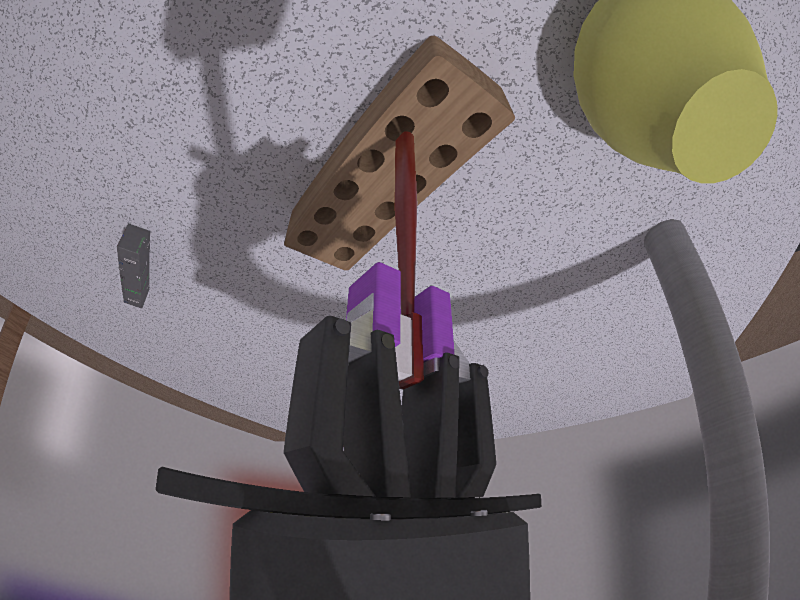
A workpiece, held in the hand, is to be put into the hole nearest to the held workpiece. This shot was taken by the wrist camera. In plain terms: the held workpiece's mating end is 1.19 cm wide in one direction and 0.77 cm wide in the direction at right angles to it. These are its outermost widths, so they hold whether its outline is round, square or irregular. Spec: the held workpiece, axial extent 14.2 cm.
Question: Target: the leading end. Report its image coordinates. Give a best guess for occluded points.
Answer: (404, 136)
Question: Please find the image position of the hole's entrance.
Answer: (399, 128)
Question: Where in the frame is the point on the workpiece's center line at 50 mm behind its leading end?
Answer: (405, 193)
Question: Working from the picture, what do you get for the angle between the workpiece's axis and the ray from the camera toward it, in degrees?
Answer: 33 deg
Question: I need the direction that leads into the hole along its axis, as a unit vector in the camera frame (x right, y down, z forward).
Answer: [0.00, -0.85, 0.53]
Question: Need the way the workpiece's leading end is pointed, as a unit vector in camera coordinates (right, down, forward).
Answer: [0.00, -0.85, 0.53]
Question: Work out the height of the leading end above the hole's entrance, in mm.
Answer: 3.9 mm
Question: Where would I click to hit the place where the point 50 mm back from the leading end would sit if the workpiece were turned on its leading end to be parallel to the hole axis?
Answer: (405, 193)
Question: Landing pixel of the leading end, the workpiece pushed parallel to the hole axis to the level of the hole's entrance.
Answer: (404, 132)
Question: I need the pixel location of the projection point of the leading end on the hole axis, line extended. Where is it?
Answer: (399, 132)
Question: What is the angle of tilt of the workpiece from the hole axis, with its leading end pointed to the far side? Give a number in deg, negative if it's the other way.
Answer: 0
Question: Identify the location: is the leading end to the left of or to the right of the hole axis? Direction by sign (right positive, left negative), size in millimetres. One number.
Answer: +2.7
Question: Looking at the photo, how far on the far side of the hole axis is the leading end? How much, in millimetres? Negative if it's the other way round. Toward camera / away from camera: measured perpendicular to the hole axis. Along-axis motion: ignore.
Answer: +2.6
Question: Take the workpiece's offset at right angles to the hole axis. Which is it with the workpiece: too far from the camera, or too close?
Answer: Too far from the camera, 2.6 mm.
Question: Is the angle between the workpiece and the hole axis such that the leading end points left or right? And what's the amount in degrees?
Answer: 0 deg
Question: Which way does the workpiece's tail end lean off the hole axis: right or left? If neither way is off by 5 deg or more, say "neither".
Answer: neither
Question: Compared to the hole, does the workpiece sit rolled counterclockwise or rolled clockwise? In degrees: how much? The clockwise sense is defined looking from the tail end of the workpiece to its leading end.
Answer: 0 deg
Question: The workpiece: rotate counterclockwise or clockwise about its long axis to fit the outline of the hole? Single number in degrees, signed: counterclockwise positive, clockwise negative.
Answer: 0
